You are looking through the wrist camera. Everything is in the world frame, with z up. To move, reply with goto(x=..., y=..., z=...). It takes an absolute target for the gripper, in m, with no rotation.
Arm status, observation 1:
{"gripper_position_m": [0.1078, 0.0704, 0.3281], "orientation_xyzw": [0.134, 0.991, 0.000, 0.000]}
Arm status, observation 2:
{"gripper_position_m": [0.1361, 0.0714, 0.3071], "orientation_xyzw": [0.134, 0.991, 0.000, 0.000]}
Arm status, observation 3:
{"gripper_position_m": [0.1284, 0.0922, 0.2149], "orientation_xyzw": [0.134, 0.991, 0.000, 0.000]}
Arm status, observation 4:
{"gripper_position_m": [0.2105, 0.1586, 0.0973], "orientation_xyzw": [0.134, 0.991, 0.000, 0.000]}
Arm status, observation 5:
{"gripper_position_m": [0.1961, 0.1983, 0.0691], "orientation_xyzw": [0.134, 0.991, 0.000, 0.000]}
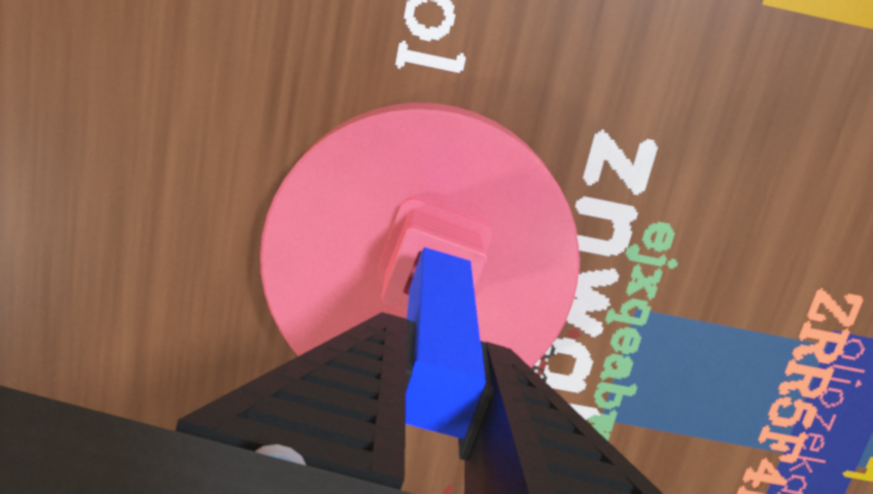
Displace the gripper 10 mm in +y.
goto(x=0.1961, y=0.2083, z=0.0691)
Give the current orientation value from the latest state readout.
[0.134, 0.991, 0.000, 0.000]
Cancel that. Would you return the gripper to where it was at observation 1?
goto(x=0.1078, y=0.0704, z=0.3281)
